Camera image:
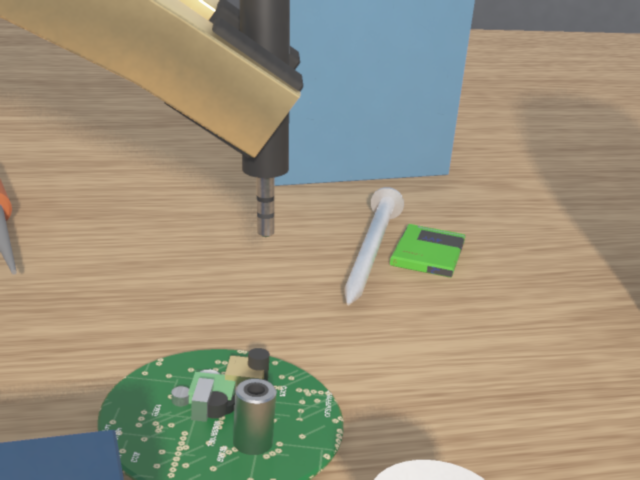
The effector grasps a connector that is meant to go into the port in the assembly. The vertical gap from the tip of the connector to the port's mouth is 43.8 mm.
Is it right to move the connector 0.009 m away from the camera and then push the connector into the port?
Not yet. Tilt the connector's back end 3 degrees right, pivoting on its tip. Then make that move, and push it straight in.
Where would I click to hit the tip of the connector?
(265, 234)
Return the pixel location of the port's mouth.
(256, 389)
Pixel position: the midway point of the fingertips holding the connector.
(276, 104)
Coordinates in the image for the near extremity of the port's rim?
(255, 394)
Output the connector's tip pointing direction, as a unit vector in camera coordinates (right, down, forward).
[-0.02, 0.90, 0.43]
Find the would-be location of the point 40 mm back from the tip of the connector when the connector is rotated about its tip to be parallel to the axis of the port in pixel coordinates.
(277, 36)
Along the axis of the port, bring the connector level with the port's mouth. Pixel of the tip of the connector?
(254, 413)
